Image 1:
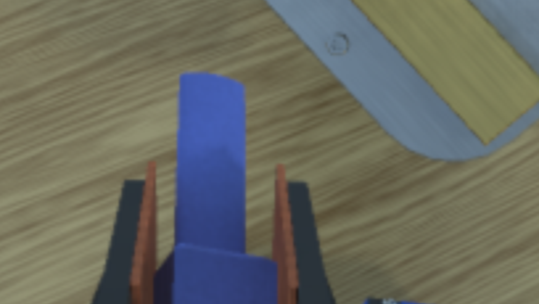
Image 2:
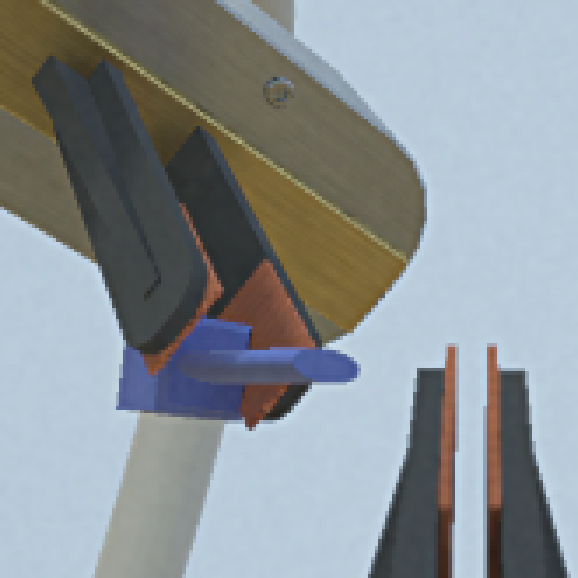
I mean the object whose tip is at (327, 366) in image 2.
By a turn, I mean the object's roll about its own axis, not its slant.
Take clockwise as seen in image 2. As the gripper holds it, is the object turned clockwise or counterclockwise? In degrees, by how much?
20 degrees counterclockwise
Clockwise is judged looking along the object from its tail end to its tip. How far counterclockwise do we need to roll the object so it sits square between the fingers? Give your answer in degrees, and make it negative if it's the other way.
20
